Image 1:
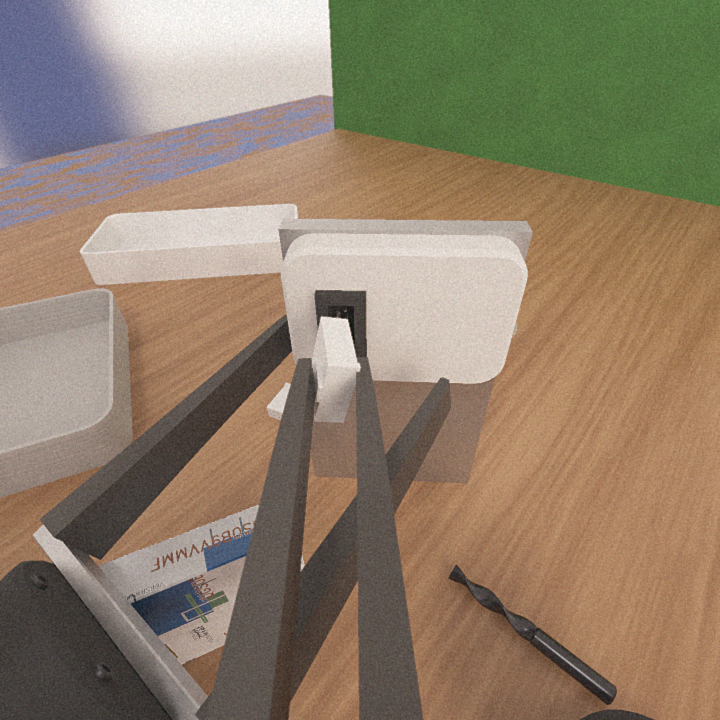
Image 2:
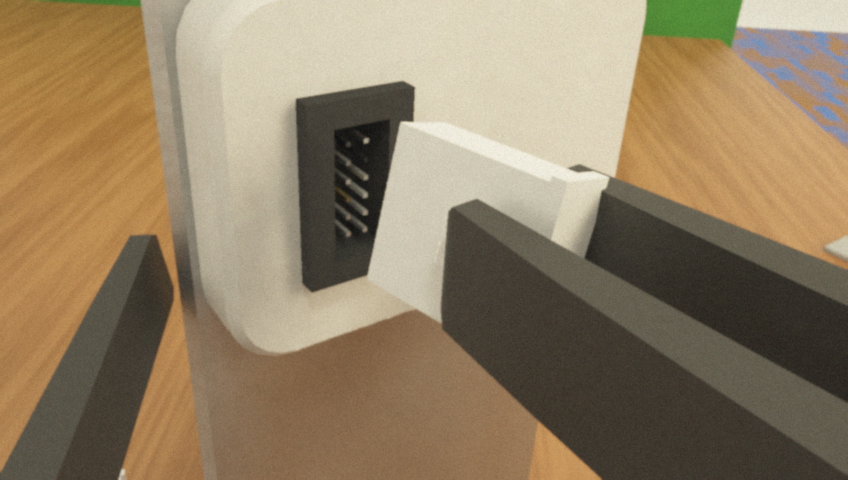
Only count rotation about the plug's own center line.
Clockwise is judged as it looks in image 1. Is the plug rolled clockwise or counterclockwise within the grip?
clockwise
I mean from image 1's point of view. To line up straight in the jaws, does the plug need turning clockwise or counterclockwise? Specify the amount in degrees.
14 deg counterclockwise
